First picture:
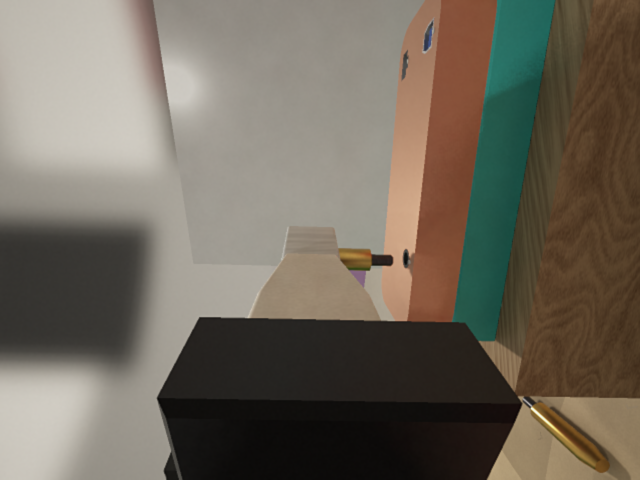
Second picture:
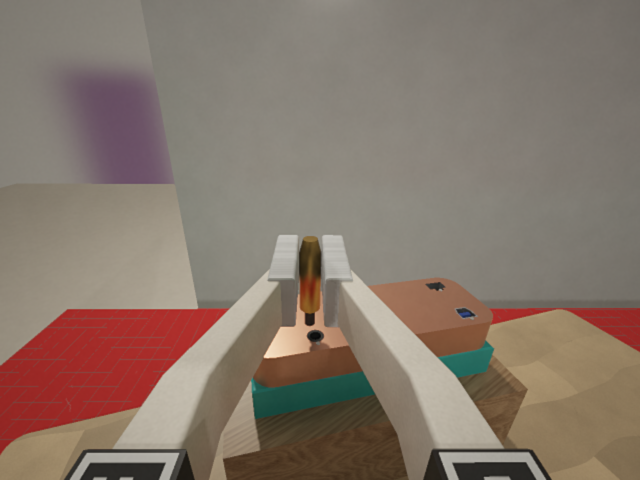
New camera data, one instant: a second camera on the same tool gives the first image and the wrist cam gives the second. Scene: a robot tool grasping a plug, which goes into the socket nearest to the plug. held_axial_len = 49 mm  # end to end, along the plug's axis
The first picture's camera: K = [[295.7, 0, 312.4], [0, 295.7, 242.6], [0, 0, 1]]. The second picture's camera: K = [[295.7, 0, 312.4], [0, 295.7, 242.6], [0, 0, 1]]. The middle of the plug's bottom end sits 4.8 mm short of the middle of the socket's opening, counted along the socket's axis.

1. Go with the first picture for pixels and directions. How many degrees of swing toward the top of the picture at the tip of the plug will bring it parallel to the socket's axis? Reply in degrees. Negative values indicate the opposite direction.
0

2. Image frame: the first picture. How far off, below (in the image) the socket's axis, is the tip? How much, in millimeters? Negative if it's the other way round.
1

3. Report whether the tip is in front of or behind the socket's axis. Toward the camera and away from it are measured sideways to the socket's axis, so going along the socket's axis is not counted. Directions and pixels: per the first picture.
Behind

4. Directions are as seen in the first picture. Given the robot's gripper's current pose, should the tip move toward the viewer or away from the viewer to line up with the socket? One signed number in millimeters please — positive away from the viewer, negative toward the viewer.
-4
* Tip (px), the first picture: [392, 260]
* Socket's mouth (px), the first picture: [405, 258]
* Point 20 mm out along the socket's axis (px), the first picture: [362, 257]
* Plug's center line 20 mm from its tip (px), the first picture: [350, 259]
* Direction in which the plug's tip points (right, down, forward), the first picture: [1.00, 0.03, 0.02]
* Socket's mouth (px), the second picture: [315, 335]
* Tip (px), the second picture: [309, 323]
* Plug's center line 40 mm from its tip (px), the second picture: [310, 255]
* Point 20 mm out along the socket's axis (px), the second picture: [316, 304]
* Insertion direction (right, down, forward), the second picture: [-0.01, 0.91, 0.42]
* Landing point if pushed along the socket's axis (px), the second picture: [309, 331]
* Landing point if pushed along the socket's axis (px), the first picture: [402, 260]
